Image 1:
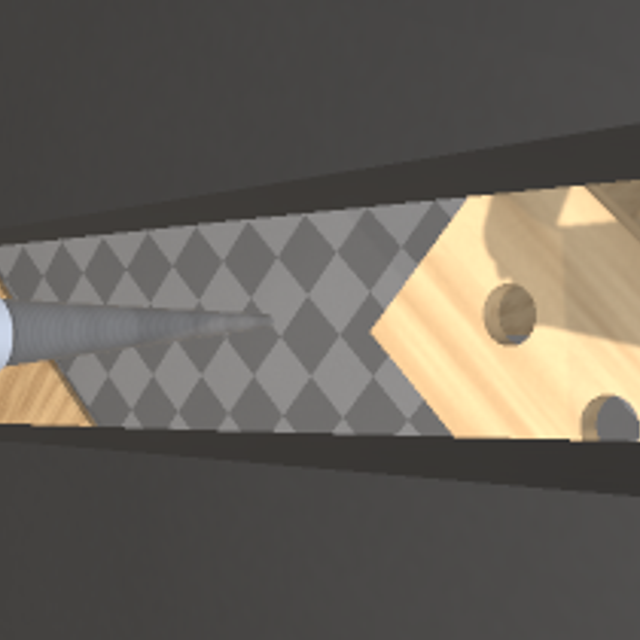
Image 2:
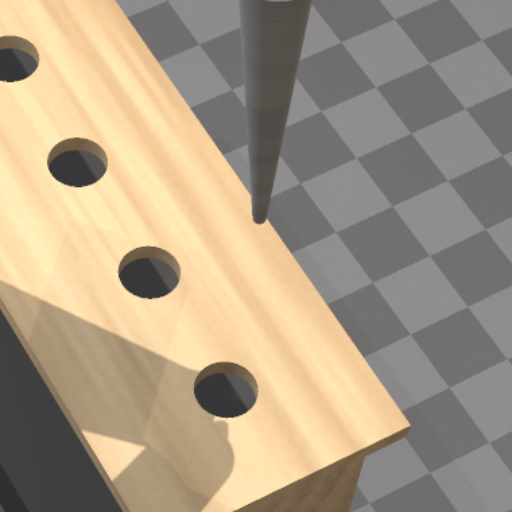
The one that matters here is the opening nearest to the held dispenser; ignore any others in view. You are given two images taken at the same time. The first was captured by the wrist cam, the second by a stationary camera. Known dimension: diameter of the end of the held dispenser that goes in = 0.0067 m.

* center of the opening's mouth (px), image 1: (509, 314)
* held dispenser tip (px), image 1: (268, 320)
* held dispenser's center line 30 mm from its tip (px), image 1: (42, 331)
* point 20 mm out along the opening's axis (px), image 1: (376, 319)
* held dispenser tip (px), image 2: (259, 218)
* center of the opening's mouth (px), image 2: (226, 389)
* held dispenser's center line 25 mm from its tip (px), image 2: (271, 54)
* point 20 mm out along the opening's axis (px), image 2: (241, 294)
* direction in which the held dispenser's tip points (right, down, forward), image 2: [0.02, 0.55, 0.84]
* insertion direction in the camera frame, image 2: [-0.03, 0.53, 0.85]
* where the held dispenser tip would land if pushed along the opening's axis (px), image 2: (230, 393)
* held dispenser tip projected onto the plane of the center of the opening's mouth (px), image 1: (505, 312)
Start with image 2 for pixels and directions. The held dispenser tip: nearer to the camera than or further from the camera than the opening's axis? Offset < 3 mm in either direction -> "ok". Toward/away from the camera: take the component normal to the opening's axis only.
ok
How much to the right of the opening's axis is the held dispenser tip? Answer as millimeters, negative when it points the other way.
0.5
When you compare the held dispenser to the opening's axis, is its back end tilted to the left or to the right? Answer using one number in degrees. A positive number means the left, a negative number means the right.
3
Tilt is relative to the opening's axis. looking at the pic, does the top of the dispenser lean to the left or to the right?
left
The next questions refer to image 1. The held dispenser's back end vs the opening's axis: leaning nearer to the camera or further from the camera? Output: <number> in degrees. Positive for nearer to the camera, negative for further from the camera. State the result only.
3
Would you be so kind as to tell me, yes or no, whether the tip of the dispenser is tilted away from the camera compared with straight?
Yes
